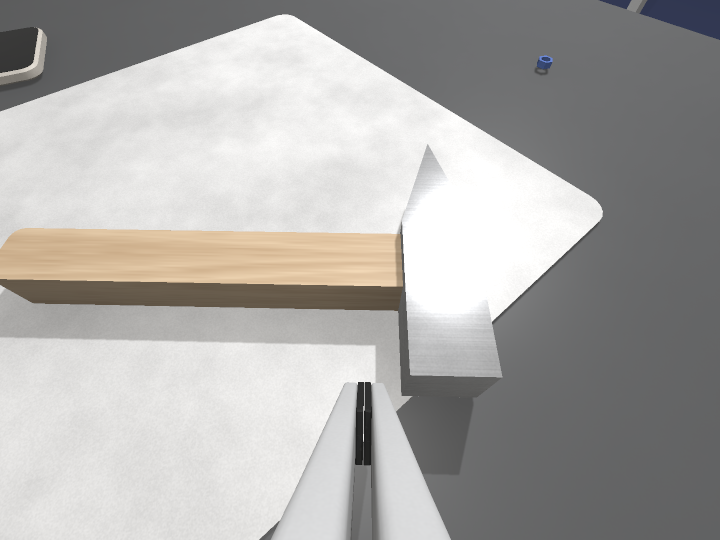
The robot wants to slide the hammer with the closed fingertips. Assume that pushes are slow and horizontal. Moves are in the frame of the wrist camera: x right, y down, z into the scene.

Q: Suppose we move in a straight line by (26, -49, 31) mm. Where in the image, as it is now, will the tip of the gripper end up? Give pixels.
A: (422, 264)

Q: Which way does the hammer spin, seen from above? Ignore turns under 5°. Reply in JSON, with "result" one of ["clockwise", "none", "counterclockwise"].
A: {"result": "none"}

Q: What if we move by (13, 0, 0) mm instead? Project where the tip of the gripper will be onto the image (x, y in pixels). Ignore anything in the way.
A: (401, 404)
